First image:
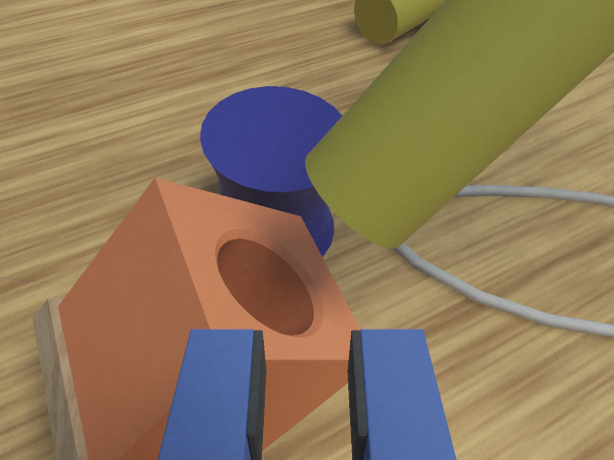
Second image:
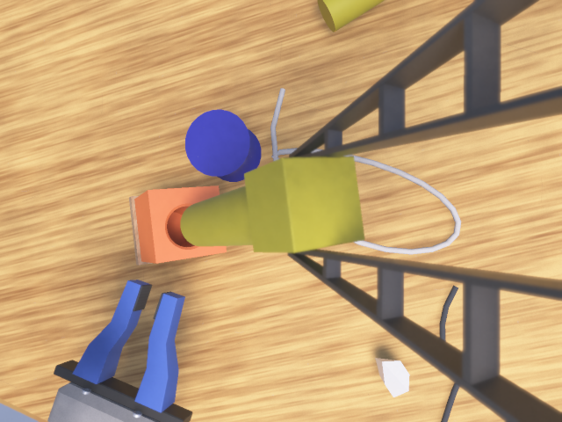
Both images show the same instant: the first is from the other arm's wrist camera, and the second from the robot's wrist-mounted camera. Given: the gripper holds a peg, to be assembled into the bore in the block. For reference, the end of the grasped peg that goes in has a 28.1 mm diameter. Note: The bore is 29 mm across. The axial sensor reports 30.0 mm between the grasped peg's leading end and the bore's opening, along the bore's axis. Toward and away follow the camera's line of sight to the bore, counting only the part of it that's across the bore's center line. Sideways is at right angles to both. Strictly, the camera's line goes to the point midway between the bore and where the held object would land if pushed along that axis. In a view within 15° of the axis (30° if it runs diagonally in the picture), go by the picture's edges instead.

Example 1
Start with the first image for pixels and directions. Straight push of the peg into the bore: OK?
Yes. It's lined up and straight, so guide it straight in.
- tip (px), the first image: [355, 198]
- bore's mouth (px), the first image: [271, 280]
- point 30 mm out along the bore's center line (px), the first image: [354, 197]
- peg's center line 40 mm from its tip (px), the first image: [497, 55]
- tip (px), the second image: [202, 224]
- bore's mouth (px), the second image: [188, 226]
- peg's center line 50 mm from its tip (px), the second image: [233, 218]
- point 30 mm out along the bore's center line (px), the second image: [202, 223]
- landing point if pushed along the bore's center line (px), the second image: [188, 227]
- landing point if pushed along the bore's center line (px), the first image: [272, 281]
